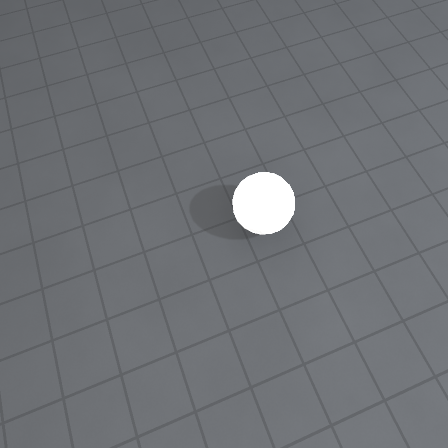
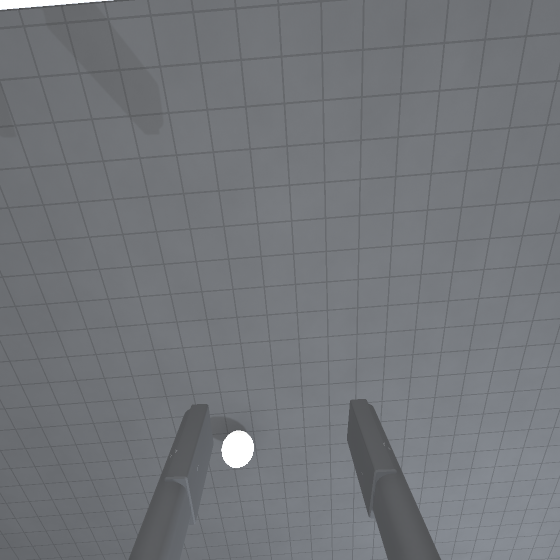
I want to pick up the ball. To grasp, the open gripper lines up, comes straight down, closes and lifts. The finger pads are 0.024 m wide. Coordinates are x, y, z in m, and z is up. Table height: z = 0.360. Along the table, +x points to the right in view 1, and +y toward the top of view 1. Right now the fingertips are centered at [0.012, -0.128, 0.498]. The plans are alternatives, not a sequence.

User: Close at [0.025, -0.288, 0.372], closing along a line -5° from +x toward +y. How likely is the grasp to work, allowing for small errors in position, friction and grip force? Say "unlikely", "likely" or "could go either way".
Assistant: likely

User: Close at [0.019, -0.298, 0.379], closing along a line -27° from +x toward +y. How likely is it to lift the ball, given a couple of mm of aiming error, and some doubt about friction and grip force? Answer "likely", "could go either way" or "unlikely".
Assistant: likely

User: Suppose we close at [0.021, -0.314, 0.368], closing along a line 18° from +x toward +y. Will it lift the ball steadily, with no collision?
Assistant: Yes.

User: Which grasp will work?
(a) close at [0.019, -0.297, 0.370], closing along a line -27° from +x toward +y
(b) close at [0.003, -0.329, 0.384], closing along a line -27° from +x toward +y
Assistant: (a)
